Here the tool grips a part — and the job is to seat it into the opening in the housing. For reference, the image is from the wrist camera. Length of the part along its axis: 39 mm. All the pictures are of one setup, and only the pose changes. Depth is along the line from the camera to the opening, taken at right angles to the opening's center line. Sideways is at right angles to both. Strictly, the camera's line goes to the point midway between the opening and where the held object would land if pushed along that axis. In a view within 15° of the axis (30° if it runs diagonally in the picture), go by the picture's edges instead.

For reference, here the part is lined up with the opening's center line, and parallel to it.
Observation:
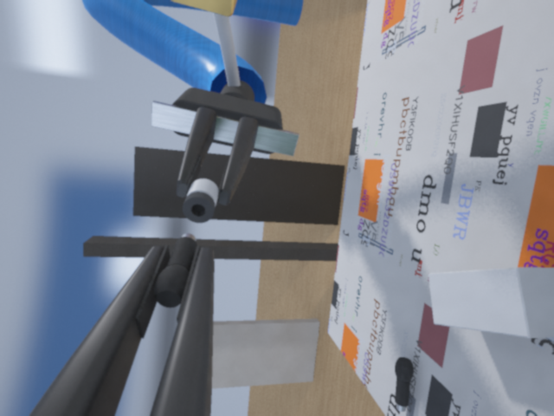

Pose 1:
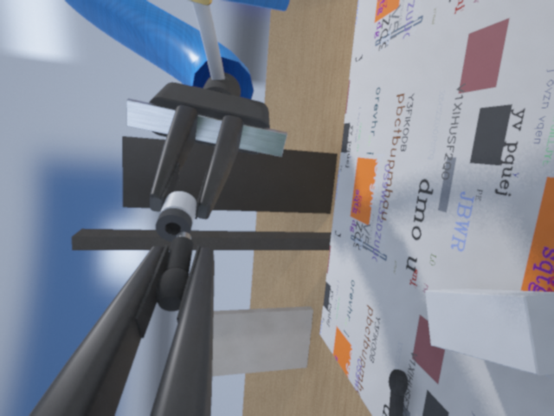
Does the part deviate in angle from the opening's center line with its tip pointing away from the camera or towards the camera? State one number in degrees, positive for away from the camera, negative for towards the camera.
-3
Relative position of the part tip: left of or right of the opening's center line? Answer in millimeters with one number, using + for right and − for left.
6.2
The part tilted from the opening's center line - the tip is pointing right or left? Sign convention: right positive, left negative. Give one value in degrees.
-4

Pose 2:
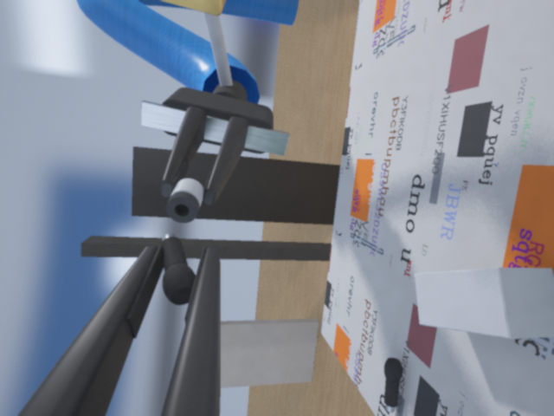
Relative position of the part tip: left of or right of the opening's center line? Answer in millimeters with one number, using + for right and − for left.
-0.2
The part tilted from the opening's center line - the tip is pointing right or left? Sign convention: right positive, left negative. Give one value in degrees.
-20

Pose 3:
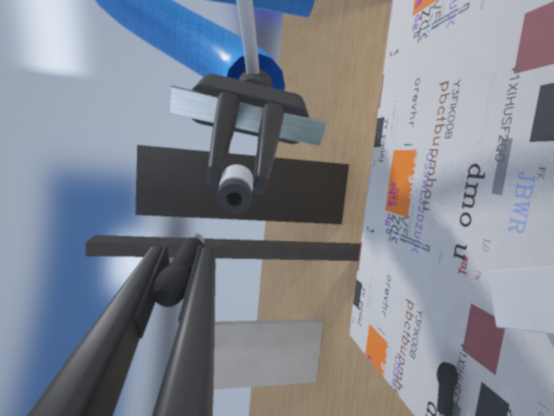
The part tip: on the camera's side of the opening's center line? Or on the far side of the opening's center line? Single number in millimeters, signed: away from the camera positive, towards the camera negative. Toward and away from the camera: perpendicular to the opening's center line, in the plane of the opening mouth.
20.4
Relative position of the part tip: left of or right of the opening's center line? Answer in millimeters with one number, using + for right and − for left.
-12.9
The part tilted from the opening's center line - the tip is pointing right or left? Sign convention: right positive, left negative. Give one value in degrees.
9

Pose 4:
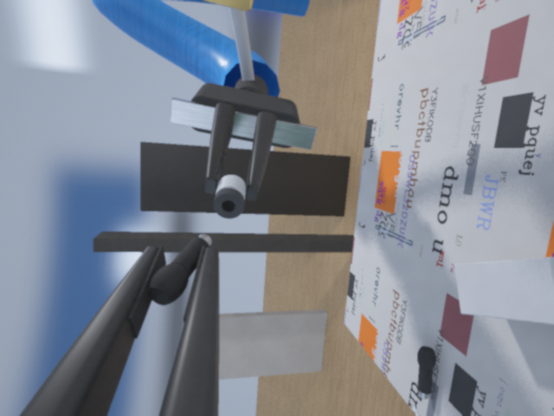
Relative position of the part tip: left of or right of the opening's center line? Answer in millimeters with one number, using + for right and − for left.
-8.2
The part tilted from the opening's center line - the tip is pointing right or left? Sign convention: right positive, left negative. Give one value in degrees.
19

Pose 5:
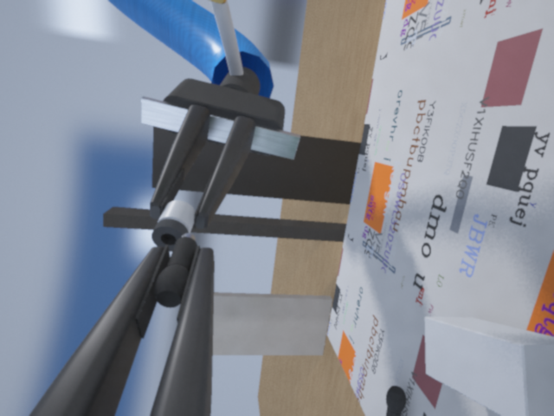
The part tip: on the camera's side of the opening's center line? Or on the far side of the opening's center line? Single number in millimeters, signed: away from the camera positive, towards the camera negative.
-9.0
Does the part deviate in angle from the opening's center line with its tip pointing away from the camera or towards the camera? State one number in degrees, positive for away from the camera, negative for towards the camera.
6
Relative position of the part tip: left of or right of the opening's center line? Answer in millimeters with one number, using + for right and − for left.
9.0
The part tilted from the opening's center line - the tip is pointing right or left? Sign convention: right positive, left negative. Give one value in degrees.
-2

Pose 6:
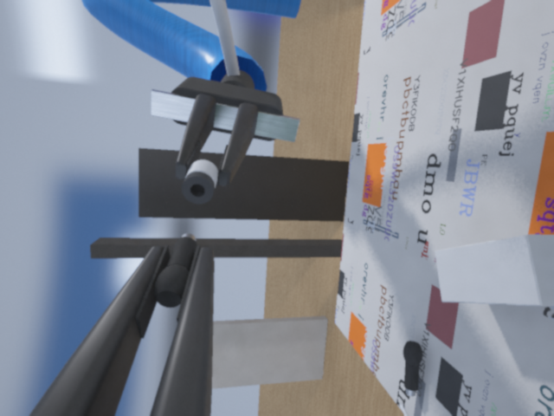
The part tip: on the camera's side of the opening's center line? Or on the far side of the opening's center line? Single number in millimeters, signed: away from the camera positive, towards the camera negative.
10.1
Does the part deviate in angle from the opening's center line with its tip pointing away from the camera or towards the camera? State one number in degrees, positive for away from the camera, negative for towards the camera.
0
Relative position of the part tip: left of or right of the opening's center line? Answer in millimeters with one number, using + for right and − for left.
3.9
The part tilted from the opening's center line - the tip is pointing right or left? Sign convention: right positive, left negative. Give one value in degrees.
0

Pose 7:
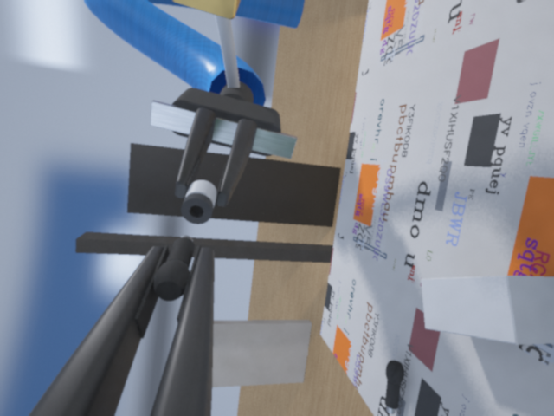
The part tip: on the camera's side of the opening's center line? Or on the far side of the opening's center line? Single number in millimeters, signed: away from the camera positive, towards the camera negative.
0.0
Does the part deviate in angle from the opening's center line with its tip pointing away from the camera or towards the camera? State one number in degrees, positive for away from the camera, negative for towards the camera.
9
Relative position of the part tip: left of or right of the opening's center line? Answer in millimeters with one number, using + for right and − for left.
-0.2
